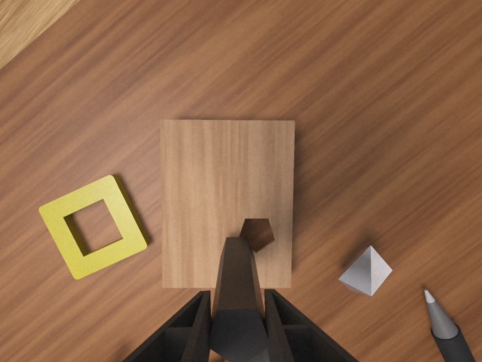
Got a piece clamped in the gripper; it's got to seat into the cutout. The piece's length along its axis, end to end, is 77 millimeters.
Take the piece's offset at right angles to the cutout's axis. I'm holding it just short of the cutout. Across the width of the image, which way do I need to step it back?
To the right.
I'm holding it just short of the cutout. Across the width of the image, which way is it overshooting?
To the left.
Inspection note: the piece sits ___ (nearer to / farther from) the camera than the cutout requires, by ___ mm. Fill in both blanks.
Farther from, 5.3 mm
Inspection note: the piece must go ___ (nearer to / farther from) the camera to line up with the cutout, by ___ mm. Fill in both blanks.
Nearer to, 5.3 mm
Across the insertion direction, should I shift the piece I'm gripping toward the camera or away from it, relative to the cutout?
I should shift it toward the camera.
